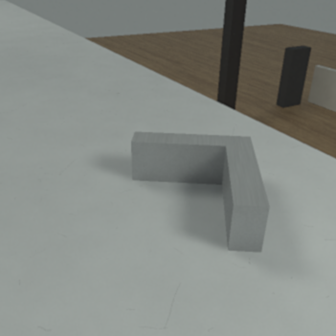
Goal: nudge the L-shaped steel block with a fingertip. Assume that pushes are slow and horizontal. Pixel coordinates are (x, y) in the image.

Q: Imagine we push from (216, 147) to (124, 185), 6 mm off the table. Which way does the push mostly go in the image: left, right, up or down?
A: left

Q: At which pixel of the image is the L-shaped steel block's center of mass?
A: (212, 173)

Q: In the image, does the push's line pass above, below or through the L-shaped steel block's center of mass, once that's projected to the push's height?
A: Above it

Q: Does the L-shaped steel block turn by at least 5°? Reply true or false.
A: true
